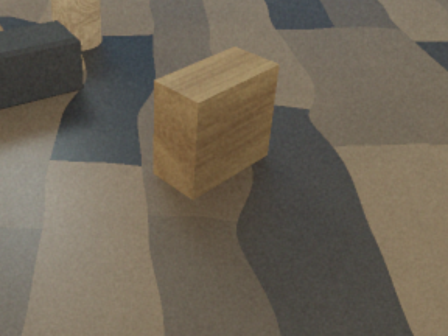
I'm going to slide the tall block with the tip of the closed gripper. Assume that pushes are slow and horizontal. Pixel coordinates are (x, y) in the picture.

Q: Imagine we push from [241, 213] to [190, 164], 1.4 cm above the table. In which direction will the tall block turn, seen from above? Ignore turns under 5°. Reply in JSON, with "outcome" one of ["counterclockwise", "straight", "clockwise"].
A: {"outcome": "clockwise"}
